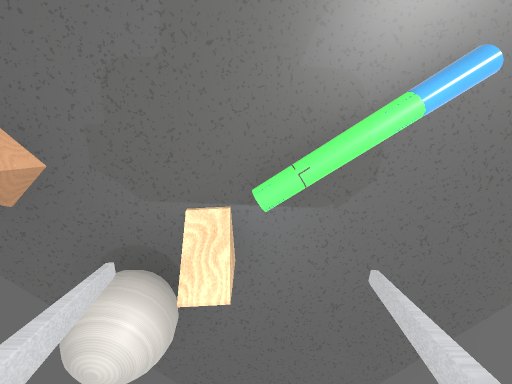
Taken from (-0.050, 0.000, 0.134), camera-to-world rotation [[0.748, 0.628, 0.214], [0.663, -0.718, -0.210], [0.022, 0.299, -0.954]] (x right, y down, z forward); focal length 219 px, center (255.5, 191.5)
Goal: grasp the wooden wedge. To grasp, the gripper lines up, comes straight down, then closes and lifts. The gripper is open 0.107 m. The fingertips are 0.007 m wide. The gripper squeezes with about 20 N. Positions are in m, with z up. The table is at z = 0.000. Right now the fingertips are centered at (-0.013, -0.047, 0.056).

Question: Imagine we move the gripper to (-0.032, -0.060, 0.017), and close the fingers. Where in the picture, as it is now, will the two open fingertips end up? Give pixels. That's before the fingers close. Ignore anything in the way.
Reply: (114, 222) and (298, 228)

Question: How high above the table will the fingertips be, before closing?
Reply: 0.017 m

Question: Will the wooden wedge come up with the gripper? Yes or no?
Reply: No

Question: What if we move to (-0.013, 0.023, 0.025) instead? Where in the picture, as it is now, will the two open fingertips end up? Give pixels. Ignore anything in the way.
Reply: (230, 133) and (446, 144)
